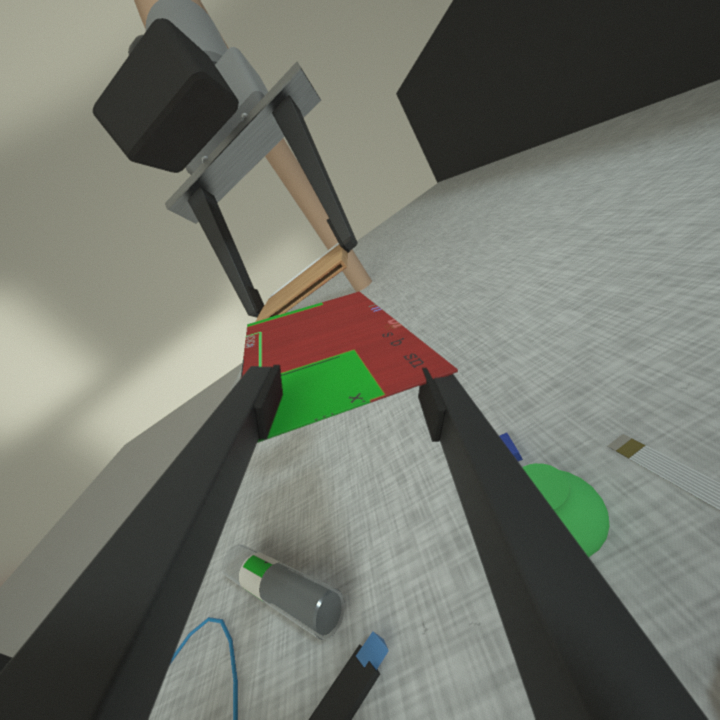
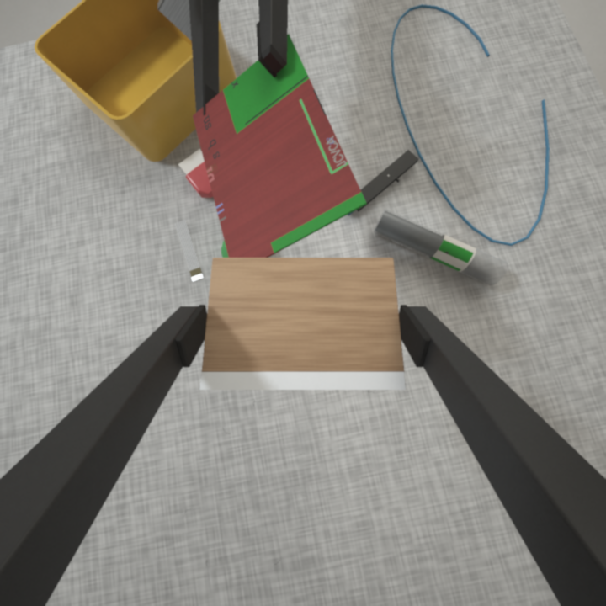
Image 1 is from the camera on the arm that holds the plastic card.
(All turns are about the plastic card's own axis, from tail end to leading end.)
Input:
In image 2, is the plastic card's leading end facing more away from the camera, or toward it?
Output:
toward

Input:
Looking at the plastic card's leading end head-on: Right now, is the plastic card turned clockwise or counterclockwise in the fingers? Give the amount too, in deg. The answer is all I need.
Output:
clockwise, 14°

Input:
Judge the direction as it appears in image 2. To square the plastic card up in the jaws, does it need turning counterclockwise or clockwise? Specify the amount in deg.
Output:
counterclockwise, 14°

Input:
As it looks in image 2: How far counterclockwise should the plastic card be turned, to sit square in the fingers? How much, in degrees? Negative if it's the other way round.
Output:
14

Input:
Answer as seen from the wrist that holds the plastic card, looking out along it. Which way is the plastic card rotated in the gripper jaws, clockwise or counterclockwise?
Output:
counterclockwise
